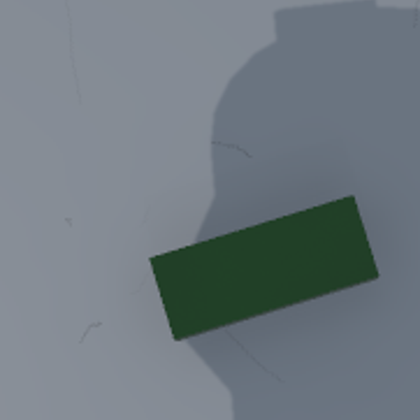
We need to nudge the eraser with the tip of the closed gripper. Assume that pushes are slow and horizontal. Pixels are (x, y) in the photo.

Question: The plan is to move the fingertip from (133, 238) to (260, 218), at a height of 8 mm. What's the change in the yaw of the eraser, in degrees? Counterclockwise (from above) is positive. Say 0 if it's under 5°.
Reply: 0
